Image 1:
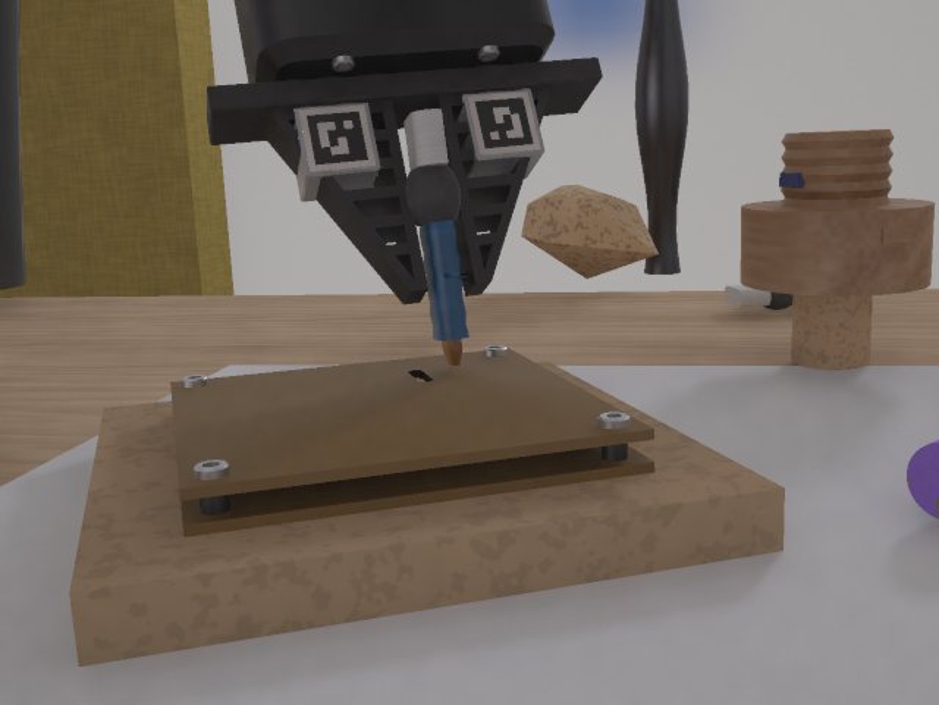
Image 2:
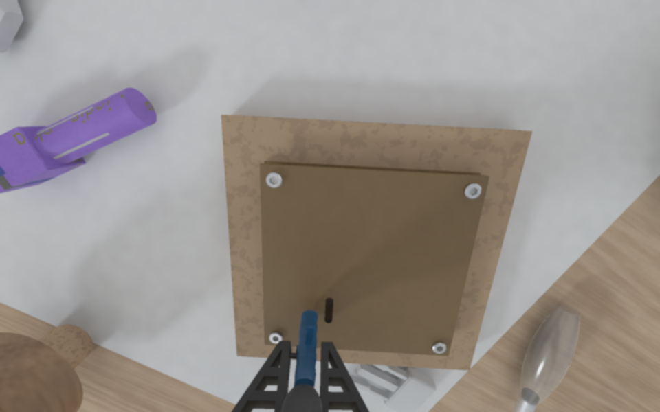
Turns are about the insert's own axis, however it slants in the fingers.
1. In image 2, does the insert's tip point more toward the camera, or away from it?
Away
